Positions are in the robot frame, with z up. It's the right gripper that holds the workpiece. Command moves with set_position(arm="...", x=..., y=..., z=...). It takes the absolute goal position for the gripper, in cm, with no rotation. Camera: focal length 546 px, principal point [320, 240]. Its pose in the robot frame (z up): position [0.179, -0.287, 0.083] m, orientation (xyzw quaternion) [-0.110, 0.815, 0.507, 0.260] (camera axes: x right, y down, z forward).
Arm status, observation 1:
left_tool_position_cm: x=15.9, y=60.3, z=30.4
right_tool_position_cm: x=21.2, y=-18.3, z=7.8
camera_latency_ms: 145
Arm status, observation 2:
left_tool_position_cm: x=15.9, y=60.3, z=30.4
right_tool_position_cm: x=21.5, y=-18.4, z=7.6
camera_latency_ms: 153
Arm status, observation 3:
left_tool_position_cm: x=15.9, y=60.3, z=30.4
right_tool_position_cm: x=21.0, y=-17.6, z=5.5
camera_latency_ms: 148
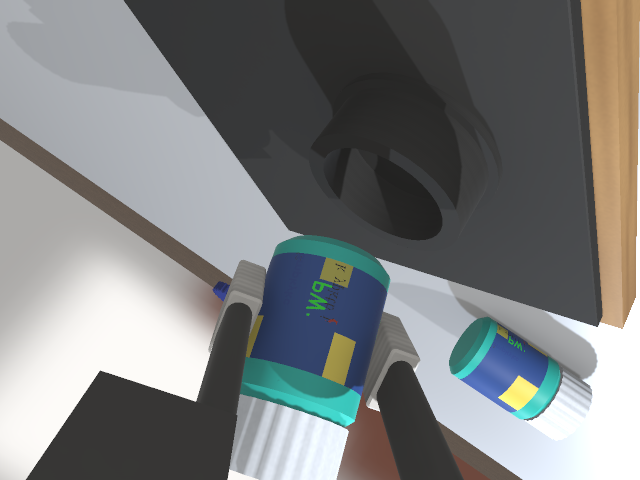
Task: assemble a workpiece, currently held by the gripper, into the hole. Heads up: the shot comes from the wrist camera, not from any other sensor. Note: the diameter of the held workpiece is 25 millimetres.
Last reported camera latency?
148 ms
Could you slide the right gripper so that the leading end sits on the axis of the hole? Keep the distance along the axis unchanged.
set_position(arm="right", x=20.7, y=-18.2, z=5.5)
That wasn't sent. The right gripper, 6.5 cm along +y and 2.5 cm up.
set_position(arm="right", x=21.0, y=-11.1, z=8.0)
